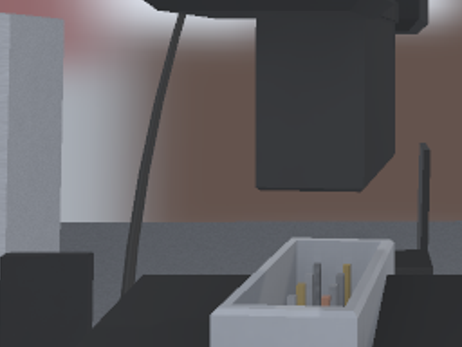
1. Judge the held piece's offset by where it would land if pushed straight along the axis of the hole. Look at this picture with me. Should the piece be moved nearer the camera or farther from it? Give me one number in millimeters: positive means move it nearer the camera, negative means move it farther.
-1.2 mm

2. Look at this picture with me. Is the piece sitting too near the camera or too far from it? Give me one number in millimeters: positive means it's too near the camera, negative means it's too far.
+1.2 mm

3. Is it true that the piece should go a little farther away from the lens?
Yes

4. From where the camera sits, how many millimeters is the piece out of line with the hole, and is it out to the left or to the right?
1.5 mm, to the right

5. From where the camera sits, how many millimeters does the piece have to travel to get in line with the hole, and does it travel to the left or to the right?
1.5 mm, to the left

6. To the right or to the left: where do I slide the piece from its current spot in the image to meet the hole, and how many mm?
To the left, 1.5 mm
